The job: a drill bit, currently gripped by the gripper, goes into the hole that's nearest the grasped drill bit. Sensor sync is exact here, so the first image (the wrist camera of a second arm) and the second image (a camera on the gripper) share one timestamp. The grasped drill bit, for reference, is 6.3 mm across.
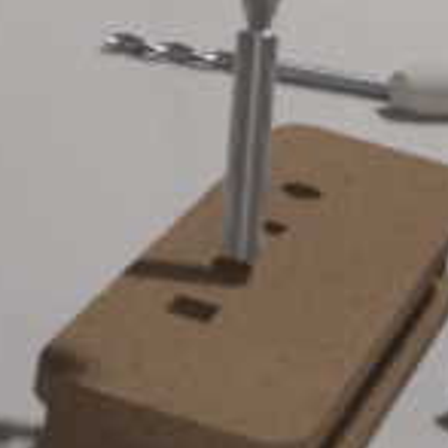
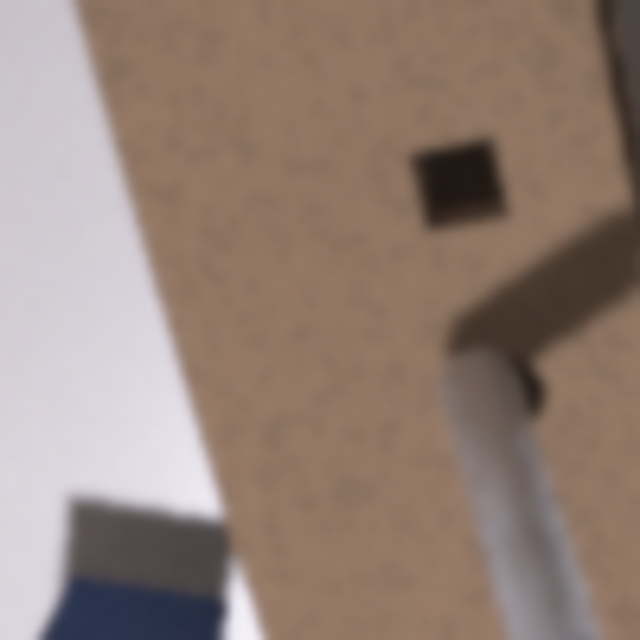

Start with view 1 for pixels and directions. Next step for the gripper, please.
Swing the drill bit's rear end 6.7 degrees to the right and 20.4 degrees nearer to the camera, pivoting on its leading end. Move the drill bit 1.0 mm to the left and 3.3 mm further from the camera. Then guide it straight in.
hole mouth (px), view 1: [232, 265]
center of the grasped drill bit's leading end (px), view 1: [240, 261]
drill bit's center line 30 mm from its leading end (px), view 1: [255, 59]
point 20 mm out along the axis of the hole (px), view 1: [256, 143]
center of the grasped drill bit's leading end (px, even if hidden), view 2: [475, 376]
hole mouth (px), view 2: [506, 394]
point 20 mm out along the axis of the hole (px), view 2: [487, 501]
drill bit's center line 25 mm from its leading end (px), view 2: [538, 587]
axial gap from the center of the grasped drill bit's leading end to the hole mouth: 2.4 mm
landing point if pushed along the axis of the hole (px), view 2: [477, 364]
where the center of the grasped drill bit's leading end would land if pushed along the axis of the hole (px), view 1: [237, 275]
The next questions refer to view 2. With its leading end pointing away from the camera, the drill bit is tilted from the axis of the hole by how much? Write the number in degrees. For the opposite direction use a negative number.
-12.7
